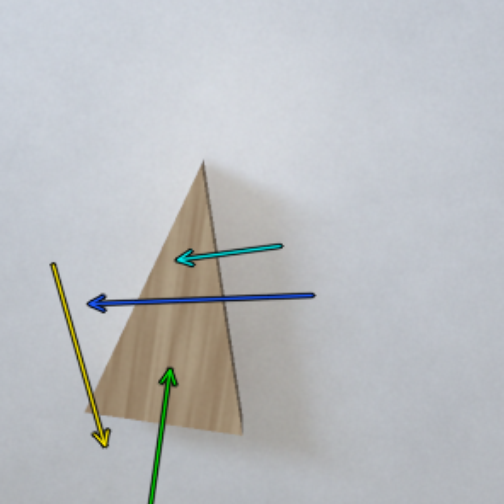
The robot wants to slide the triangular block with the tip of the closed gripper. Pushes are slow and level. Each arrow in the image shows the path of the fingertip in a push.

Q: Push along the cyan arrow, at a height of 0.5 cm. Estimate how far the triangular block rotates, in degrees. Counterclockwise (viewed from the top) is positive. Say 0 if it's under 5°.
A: 26
